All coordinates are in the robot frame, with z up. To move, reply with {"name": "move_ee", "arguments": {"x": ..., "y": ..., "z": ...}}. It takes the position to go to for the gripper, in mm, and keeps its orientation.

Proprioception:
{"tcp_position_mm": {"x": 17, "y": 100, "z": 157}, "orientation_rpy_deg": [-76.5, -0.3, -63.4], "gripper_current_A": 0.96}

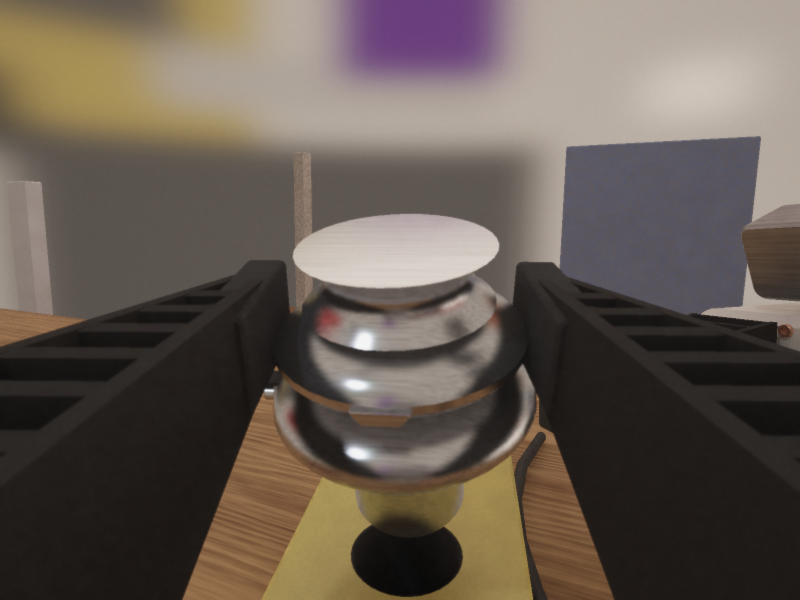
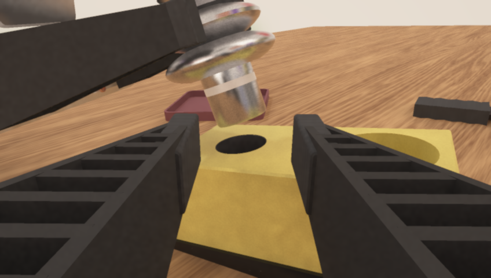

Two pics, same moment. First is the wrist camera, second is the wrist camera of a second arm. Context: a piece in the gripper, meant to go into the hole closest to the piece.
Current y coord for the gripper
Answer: 100 mm
